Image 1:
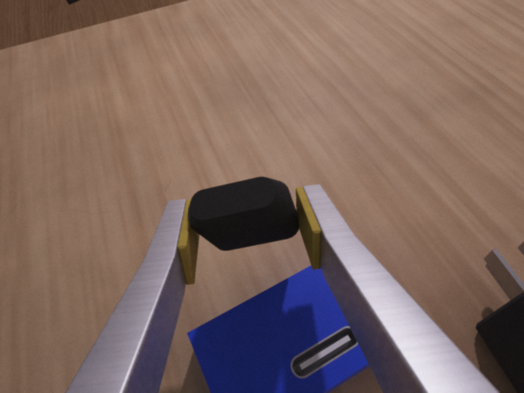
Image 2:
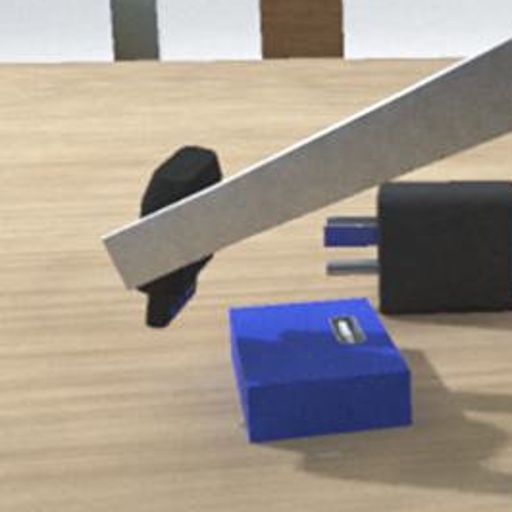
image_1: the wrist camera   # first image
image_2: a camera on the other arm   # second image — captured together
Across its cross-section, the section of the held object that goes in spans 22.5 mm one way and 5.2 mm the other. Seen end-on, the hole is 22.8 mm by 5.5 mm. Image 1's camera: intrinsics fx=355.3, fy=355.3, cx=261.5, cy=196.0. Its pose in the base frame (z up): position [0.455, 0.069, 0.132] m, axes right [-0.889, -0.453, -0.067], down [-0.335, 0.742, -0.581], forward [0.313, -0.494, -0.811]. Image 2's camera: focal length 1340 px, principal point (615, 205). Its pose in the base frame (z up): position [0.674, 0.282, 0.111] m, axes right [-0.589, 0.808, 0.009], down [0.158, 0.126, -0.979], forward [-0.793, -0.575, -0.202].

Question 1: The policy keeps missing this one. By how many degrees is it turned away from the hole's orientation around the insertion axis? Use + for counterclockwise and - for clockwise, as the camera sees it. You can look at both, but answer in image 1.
-22°

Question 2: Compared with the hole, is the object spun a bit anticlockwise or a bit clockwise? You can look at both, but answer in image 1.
clockwise

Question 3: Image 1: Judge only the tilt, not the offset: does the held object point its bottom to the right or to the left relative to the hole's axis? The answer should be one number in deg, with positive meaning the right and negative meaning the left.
7

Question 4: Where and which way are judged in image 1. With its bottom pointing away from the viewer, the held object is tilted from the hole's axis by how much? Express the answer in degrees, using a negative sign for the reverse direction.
14

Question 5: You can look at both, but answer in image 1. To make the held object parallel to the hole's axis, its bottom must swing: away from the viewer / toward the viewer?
Toward

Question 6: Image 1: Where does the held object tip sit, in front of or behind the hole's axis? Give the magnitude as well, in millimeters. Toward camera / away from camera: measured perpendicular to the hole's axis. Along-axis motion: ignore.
Behind, 35.0 mm

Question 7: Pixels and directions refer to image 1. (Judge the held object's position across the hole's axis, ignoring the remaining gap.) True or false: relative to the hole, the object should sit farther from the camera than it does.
False
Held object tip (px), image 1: (261, 237)
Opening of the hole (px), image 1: (325, 351)
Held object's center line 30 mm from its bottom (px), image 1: (239, 207)
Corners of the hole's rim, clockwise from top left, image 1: (289, 362), (350, 325), (360, 340), (299, 379)
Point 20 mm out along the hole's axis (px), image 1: (331, 334)
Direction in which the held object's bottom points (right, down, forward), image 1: [0.20, 0.37, 0.91]
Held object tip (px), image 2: (171, 307)
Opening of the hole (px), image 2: (346, 329)
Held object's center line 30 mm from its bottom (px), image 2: (183, 192)
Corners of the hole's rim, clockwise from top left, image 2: (329, 317), (351, 315), (365, 341), (341, 343)
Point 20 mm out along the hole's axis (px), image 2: (344, 250)
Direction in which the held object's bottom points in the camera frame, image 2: [-0.21, 0.91, 0.36]
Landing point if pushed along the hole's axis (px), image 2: (173, 344)
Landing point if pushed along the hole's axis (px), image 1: (263, 248)
